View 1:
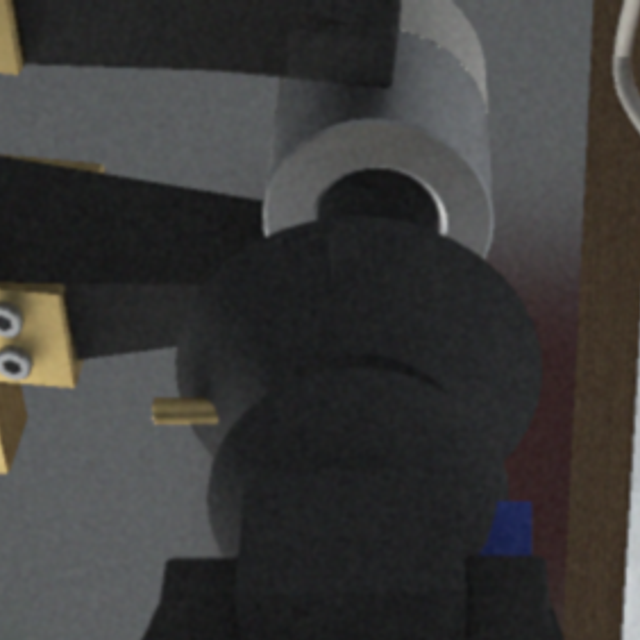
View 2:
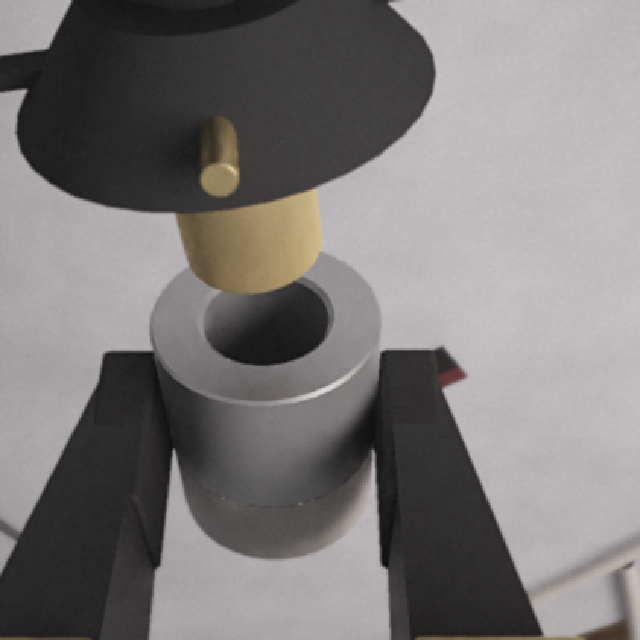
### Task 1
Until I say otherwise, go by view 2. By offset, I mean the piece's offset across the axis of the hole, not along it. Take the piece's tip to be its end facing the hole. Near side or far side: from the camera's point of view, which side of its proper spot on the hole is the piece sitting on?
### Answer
Near side
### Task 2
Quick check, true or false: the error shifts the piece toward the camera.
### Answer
True
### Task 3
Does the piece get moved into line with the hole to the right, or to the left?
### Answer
right
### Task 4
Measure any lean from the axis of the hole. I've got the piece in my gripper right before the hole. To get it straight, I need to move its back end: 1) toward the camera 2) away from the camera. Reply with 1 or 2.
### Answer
1
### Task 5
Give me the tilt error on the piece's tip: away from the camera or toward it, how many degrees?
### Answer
Toward the camera, 2°
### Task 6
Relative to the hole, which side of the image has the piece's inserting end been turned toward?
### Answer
Right
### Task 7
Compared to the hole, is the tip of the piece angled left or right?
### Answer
Right.
